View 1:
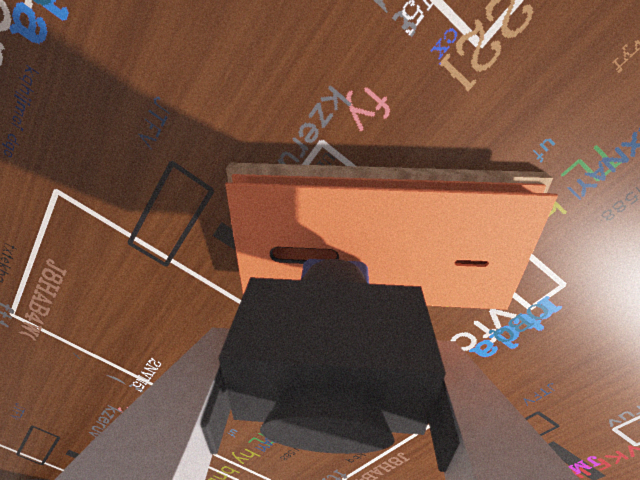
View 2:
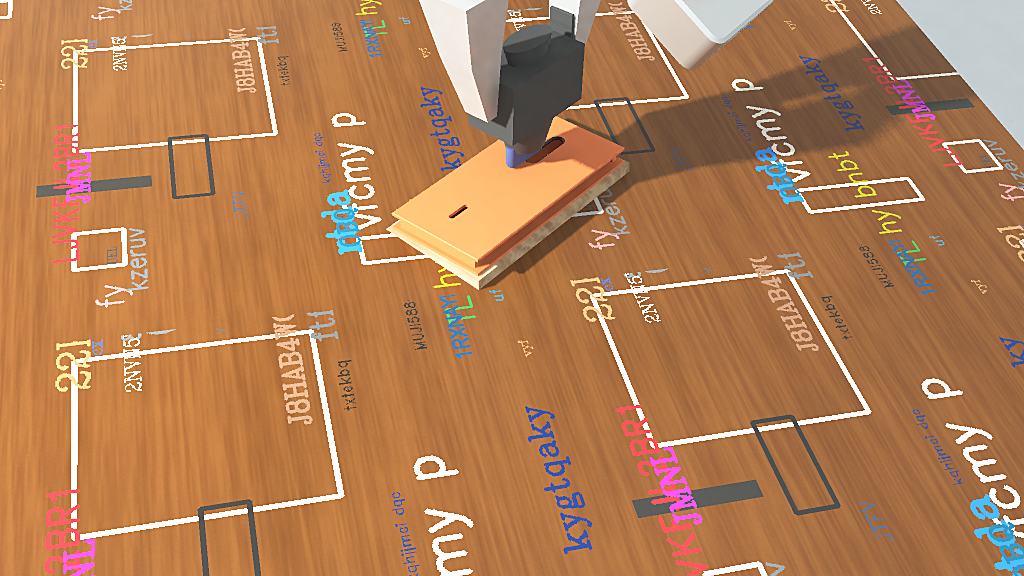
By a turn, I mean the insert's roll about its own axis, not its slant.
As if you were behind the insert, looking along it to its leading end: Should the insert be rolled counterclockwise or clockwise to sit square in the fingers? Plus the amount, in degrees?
0°

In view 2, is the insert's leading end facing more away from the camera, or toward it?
Away

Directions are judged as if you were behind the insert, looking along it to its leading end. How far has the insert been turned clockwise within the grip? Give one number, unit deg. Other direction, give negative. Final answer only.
0
